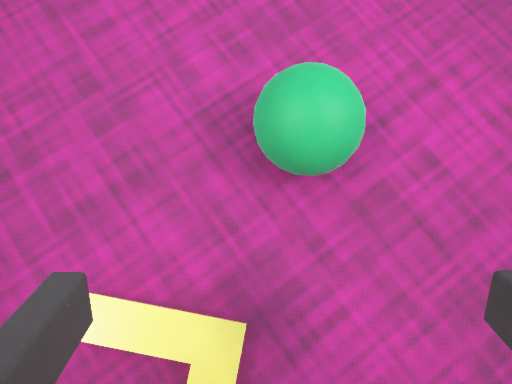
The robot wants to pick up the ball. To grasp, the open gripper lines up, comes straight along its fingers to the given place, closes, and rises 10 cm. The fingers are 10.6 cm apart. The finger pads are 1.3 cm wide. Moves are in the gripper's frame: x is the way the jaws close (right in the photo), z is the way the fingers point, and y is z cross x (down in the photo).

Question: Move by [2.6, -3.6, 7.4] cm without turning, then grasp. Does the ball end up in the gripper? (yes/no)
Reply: yes

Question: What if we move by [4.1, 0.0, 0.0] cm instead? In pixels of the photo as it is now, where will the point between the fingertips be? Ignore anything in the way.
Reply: [443, 295]

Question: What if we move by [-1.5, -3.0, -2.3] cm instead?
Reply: [227, 228]
